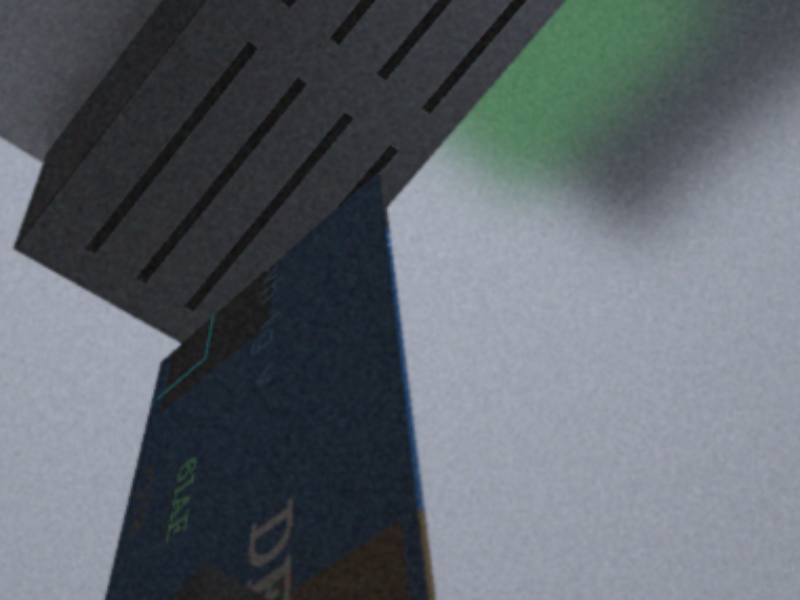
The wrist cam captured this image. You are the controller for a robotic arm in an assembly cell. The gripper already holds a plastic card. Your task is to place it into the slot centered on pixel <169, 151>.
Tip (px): [264, 274]
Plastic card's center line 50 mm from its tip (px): [235, 573]
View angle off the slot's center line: 23°
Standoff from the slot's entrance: 38.2 mm
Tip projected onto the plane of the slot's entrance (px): [243, 175]
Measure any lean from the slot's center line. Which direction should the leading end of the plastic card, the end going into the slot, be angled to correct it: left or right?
left
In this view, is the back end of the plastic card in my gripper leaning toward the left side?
Yes
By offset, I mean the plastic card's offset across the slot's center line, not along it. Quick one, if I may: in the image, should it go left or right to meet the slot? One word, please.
left
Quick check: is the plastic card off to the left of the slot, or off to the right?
It's off to the right.
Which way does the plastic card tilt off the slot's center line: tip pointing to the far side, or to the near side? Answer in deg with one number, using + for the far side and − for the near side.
-7
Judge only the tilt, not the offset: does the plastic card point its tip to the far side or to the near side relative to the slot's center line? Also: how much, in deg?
Near side, 7°
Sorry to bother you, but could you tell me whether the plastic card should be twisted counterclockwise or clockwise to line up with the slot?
Counterclockwise
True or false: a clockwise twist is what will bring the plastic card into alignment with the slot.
False
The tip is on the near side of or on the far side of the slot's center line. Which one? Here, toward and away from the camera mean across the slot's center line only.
Far side
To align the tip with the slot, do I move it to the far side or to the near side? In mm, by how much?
Near side, 7.6 mm
